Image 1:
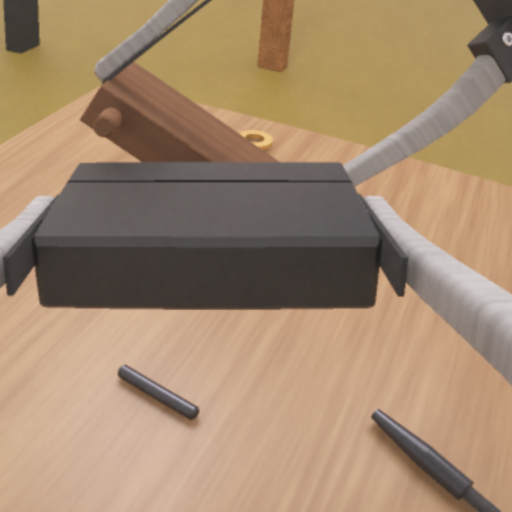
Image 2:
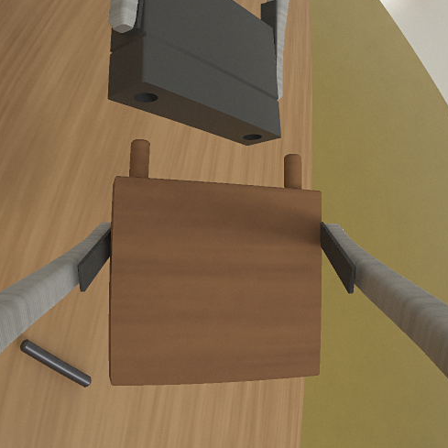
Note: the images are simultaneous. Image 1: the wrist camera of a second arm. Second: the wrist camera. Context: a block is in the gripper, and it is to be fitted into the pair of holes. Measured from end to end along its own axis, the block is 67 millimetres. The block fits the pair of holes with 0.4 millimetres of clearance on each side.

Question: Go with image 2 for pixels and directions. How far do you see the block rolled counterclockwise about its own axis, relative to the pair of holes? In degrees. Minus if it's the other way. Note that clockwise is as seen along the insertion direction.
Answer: +35
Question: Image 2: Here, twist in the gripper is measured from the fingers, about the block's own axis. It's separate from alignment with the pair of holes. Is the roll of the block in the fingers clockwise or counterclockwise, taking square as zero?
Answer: clockwise
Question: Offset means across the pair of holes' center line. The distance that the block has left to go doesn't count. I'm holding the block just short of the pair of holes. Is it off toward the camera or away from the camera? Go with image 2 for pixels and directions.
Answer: It's off away from the camera.
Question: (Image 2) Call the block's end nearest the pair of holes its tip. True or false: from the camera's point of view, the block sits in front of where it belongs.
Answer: False
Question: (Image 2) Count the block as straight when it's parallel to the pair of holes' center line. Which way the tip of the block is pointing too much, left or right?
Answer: It points too much to the right.
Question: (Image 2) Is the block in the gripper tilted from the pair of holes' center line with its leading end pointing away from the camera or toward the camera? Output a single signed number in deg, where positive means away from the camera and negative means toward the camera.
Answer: -1
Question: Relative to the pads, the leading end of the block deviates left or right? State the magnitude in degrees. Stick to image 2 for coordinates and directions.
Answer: right, 1°
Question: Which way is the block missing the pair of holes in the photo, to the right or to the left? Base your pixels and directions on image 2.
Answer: It's missing it to the right.
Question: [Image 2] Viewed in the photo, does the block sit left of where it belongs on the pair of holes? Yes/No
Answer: No
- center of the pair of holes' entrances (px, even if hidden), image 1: x=210, y=191
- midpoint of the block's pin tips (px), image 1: x=184, y=181
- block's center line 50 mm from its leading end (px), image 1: x=196, y=135
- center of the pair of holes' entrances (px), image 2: x=205, y=119
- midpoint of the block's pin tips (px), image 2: x=220, y=148
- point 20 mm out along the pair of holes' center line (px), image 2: x=207, y=187
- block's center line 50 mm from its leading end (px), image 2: x=217, y=320
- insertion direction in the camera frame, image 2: [-0.04, -0.99, 0.12]
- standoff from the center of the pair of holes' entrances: 7 mm
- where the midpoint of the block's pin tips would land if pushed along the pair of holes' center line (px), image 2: x=219, y=124
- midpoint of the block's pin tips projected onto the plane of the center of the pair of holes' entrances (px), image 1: x=182, y=191
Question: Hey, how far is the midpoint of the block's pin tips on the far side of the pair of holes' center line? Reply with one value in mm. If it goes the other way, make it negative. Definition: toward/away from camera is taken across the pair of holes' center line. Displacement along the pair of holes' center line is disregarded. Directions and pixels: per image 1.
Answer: +1
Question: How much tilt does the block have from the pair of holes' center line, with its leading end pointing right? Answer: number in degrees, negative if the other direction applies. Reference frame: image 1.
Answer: -1
